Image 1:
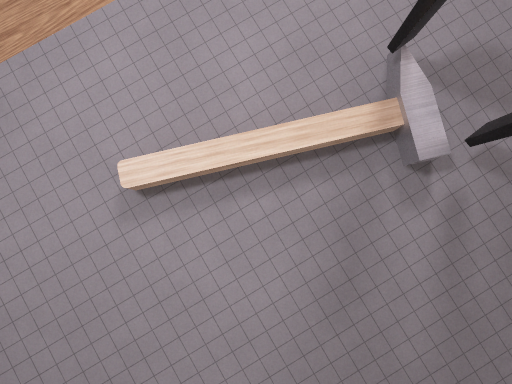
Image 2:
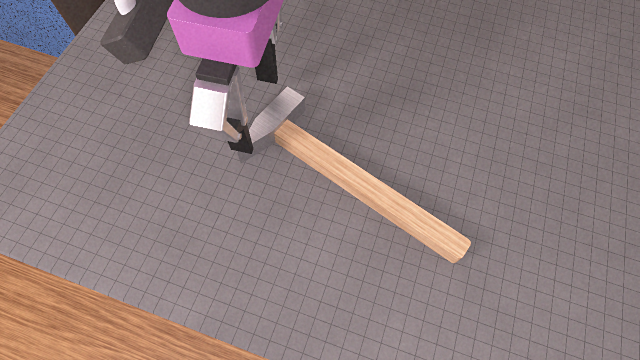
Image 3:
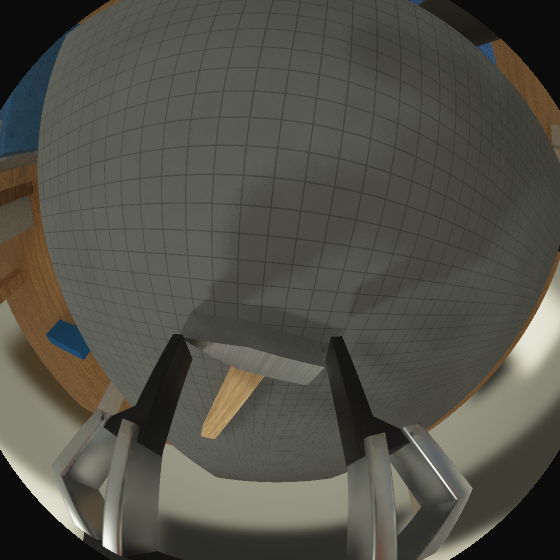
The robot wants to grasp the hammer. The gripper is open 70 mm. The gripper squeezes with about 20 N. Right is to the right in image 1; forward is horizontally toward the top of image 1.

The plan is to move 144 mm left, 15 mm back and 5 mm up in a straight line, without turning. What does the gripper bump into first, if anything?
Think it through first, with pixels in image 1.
Path of the gripper's tip: [439, 87] to [209, 108]
Height above the table: 24 mm to 28 mm
Nothing is in the way.
Answer: Nothing
